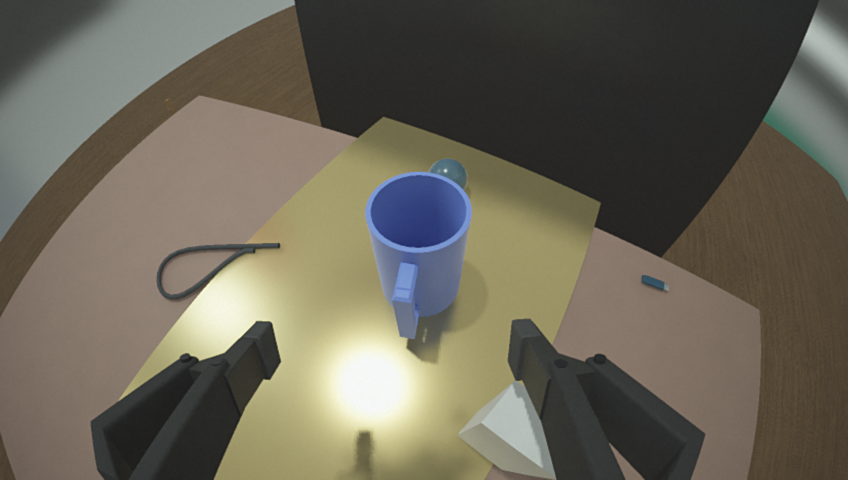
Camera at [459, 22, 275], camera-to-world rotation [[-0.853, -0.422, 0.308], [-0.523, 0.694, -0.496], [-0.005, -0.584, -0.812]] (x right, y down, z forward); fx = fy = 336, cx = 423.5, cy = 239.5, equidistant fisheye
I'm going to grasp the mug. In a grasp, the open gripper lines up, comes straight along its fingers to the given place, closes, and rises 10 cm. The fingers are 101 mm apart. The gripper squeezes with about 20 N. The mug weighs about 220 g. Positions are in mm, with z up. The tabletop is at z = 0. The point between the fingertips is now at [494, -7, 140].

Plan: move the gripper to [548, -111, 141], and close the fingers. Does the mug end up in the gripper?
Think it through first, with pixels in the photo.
Open fingertips: [334, 159] and [494, 155]
Their height above the table: 141 mm
Way in: clear.
Between the pads: nothing. They close 41 mm to the side of it.
Answer: No

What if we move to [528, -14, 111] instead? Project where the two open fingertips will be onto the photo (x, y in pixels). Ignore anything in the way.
[265, 315] and [444, 316]

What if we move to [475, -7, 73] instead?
[342, 394] and [510, 389]

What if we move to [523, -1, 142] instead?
[230, 314] and [444, 318]
